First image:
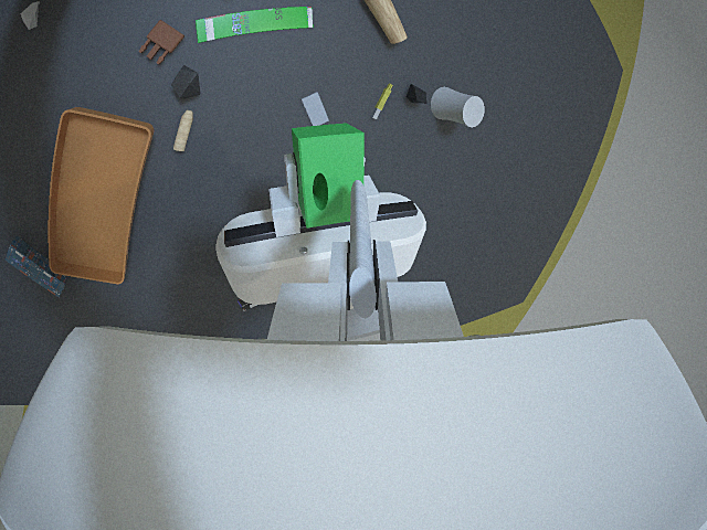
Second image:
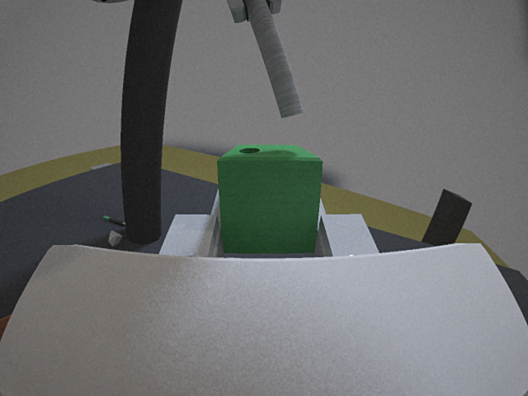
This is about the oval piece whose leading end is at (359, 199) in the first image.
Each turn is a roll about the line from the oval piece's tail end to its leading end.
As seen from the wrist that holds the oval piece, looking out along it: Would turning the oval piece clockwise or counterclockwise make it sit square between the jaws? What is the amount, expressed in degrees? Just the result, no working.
Clockwise, 5.3 degrees
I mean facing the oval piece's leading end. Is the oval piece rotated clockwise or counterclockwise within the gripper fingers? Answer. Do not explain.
Clockwise
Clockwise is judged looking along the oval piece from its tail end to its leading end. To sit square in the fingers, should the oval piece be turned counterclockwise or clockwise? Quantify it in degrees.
Clockwise, 5.3 degrees
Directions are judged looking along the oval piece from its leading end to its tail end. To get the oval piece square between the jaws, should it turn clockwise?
No
